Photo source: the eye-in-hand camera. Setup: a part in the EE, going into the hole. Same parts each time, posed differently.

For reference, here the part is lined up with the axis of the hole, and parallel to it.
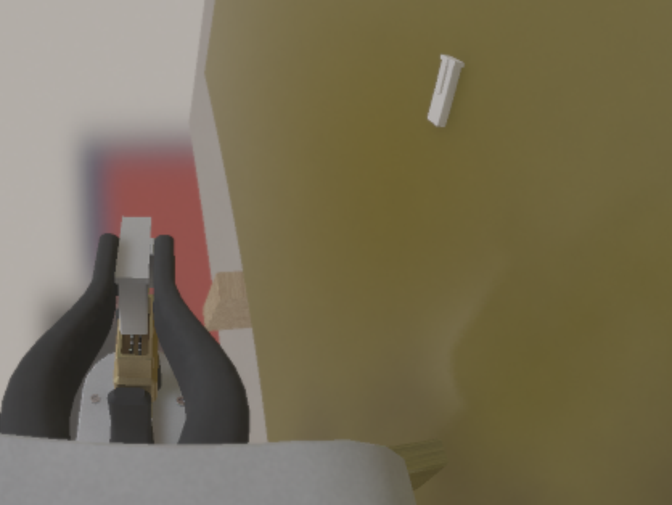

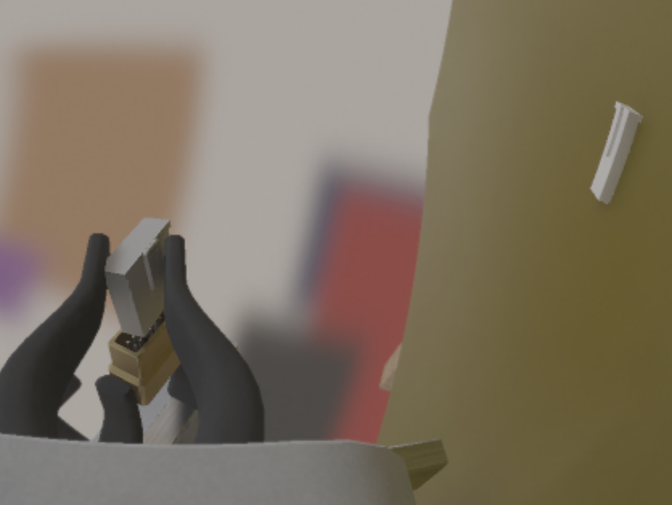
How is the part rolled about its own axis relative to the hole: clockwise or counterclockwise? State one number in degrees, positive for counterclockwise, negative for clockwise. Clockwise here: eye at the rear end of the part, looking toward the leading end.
6
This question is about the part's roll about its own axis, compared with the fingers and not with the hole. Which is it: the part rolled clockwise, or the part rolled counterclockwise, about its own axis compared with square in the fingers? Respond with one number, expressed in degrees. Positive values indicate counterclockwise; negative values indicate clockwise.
-27
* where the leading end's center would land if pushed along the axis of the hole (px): [153, 316]
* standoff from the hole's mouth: 3.5 mm

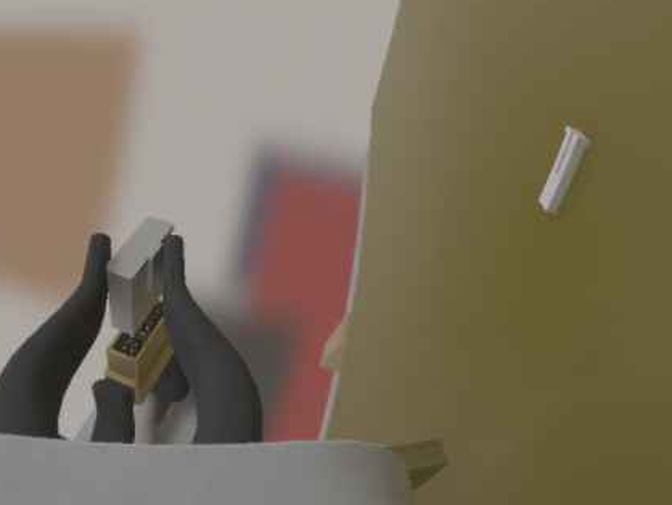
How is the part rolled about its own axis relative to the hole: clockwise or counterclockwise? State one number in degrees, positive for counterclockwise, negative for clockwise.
0
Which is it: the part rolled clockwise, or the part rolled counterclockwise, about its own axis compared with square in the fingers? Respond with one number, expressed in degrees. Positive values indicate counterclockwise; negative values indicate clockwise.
-25
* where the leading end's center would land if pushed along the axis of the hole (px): [141, 325]
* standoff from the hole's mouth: 9.6 mm

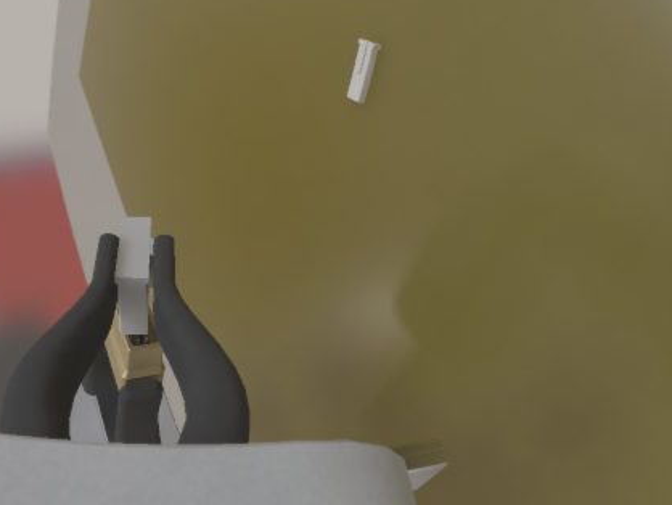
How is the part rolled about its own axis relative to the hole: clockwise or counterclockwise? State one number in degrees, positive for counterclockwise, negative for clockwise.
-18
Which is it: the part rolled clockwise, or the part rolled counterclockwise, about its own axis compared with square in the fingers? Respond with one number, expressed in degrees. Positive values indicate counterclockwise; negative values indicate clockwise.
0
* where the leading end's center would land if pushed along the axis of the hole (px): [134, 314]
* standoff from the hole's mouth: 4.3 mm

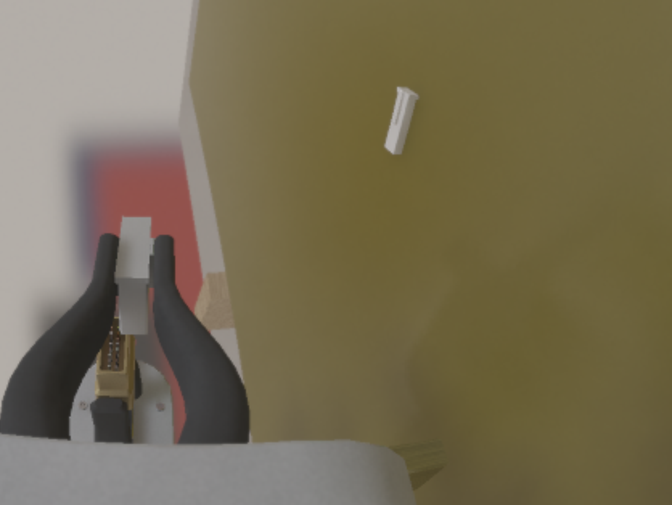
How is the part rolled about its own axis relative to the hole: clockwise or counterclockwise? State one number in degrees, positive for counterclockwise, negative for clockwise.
-1
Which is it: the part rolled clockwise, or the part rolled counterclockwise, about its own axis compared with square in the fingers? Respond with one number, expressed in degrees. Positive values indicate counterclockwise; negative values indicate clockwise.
0
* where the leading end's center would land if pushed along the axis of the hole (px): [137, 363]
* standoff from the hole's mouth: 29.7 mm

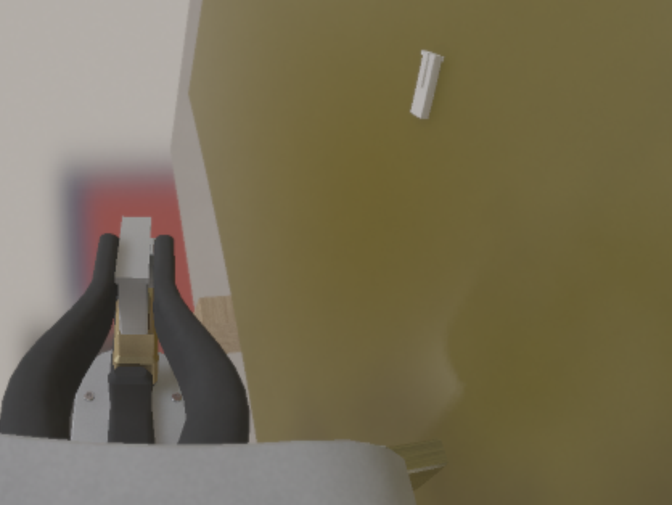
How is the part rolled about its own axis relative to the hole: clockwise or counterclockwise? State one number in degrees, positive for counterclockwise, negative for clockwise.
-2
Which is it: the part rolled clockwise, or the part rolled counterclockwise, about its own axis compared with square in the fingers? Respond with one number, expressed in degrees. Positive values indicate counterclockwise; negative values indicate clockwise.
0
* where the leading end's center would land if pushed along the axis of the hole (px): [135, 313]
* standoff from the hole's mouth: 3.5 mm

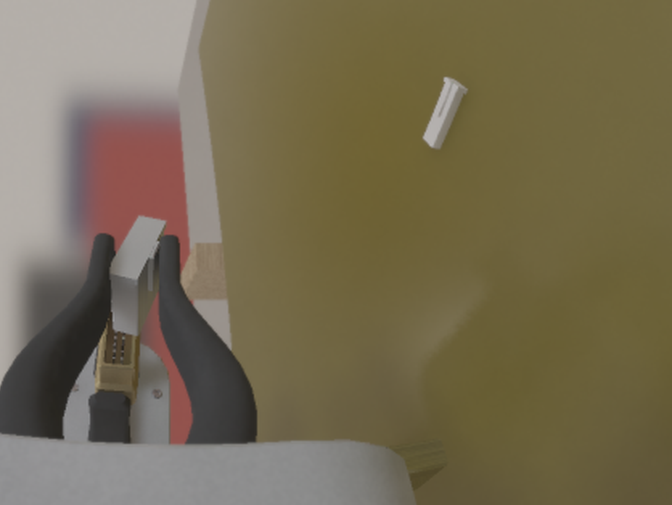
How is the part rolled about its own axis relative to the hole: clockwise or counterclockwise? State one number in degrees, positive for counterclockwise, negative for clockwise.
-16
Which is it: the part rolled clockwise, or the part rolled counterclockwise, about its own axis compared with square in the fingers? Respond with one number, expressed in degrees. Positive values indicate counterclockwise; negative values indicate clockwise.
-16
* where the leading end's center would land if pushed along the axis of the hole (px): [136, 330]
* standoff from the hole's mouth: 13.1 mm

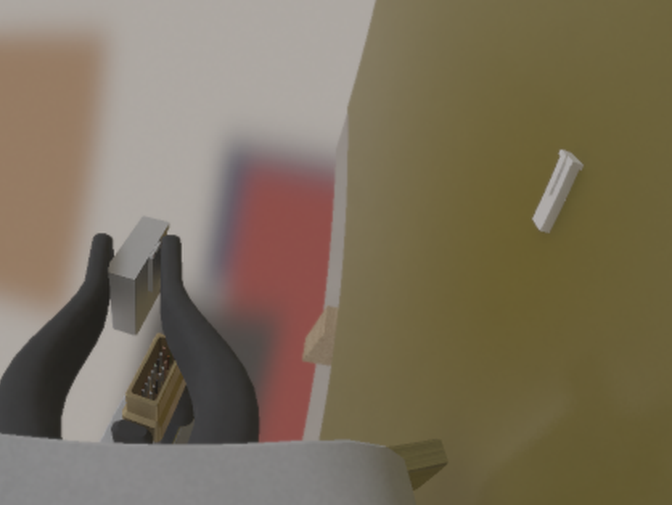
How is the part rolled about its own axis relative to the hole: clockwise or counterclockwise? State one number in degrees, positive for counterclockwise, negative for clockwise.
1
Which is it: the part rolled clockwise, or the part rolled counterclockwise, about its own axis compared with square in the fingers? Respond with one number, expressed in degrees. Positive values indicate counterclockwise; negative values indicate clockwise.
-20
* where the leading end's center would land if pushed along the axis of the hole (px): [140, 344]
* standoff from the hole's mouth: 18.9 mm
